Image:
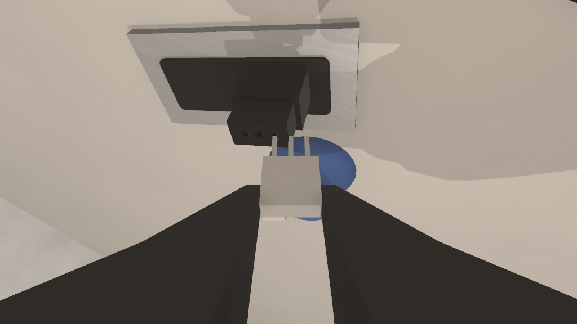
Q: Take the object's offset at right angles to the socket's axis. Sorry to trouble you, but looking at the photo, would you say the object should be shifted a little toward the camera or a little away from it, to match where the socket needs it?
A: away
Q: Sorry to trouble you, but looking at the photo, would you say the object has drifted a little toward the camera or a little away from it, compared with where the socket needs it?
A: toward
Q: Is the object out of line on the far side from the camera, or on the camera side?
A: On the camera side, 6.9 mm.
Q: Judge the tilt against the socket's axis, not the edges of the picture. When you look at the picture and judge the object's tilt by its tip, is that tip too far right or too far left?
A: The tip is too far left.
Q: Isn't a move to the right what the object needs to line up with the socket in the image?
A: No
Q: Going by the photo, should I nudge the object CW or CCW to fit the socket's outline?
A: Nudge it 7° CCW.
